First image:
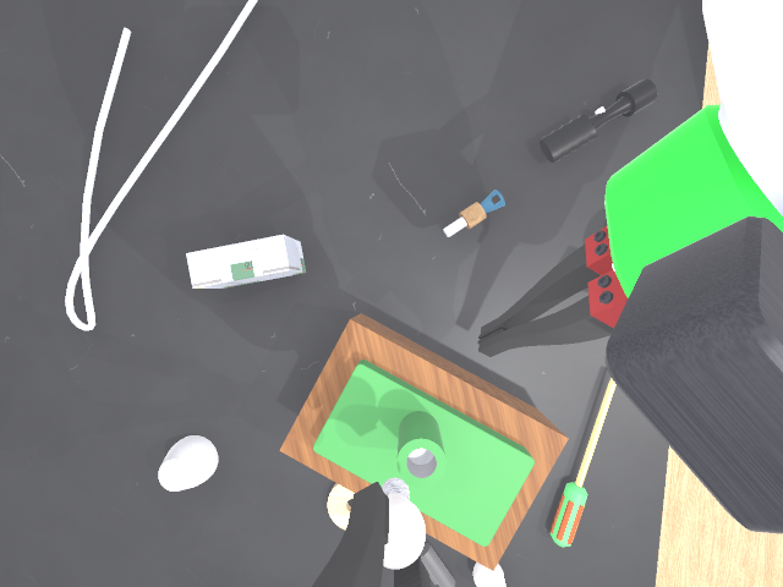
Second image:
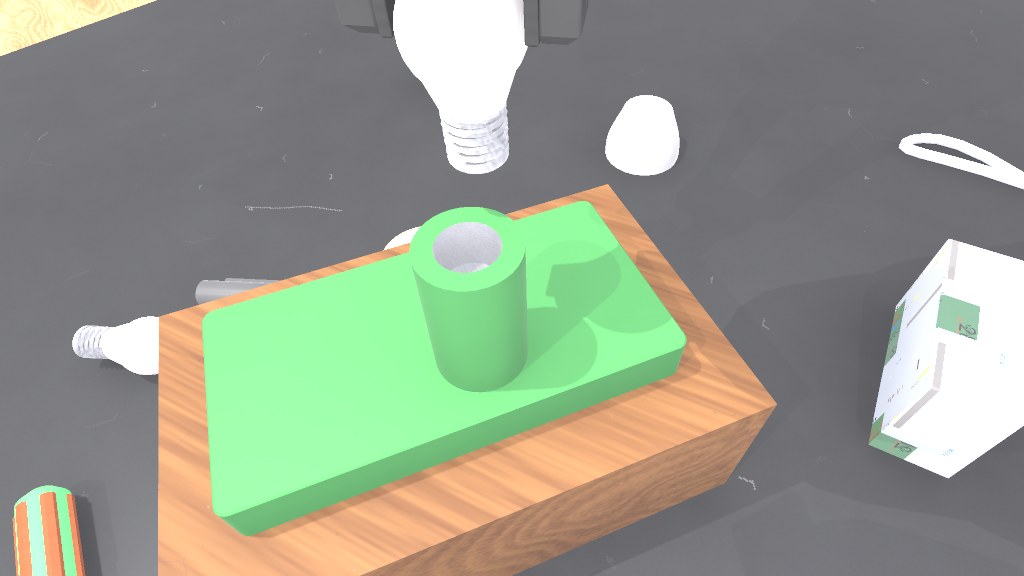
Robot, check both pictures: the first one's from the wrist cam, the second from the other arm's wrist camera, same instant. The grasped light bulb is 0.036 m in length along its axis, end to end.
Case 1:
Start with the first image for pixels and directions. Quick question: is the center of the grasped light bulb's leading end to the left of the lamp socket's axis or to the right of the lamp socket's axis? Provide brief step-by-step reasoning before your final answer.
Leading end at (394, 491), lamp socket at (421, 463)
Gap along the axis ≈ 11.4 mm
Pushed straight in, it lands at (395, 476)
Its miss has a component of 26.0 px left
Scale that way ≈ 2.25 px/mm
Offset = 26.0 / 2.25 = 11.6 mm
Answer: Left

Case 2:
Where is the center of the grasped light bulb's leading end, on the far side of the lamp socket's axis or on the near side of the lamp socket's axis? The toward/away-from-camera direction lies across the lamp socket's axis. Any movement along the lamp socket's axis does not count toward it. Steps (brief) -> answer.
The first image: leading end at (394, 491), lamp socket at (421, 463)
The second image: leading end at (478, 154), lamp socket at (467, 246)
Let g be the gap along the axis, d the offset away from the first image's camera, and s the offset to the right in the first image
s ≈ -11.6 mm
In the first image it looks 9.9 mm out along the axis: 0.44 g + 0.9 d + 0.07 s = 9.9
In the second image it looks 16.9 mm out along the axis: 0.69 g + 0.54 d - 0.48 s = 16.9
Solving: g = 11.5 mm, d = 6.3 mm
Answer: Far side

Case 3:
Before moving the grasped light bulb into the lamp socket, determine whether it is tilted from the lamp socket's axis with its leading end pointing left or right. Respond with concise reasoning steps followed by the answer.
Leading end at (394, 491)
30 mm back along its center line: (395, 540)
If it were straight, that would be at (391, 541)
The difference has a component of 4.2 px right
At about 3.02 px/mm, that's 4.2 / 3.02 = 1.4 mm
Its rear end leans asin(1.4 / 30) = 3° that way, so its leading end points left
Answer: Left
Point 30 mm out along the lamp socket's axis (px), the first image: (424, 503)
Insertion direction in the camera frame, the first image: [0.05, -0.01, 1.00]
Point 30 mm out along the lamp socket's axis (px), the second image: (448, 108)
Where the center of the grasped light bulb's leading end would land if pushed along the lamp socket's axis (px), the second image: (483, 199)

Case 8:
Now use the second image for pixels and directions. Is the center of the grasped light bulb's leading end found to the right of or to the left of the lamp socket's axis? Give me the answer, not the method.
Right

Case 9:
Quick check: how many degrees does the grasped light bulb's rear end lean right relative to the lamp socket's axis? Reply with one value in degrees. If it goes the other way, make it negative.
-1

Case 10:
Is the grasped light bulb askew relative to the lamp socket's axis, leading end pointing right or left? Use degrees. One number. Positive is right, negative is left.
1
